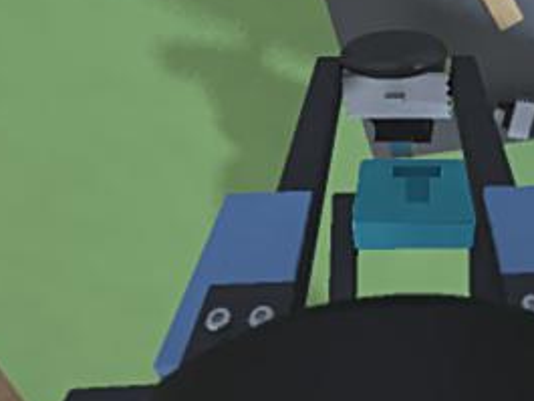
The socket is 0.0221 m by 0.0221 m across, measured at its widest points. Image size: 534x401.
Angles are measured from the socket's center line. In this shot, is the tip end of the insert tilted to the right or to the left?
It's tilted to the right.

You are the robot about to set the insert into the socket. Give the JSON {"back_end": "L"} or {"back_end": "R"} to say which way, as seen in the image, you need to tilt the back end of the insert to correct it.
{"back_end": "R"}

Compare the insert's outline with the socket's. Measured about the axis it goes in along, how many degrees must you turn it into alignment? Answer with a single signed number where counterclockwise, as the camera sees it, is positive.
+8 degrees

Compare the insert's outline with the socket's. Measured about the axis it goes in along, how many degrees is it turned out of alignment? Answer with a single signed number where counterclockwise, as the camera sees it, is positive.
-8 degrees

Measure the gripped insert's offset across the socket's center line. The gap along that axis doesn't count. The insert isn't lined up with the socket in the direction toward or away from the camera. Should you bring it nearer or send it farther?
Nearer

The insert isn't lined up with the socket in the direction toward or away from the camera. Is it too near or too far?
Too far

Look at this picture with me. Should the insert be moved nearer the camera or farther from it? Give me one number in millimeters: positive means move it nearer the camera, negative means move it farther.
+12 mm

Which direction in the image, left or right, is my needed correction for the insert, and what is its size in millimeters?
Right, 5 mm

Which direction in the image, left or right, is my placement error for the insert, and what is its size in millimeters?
Left, 5 mm
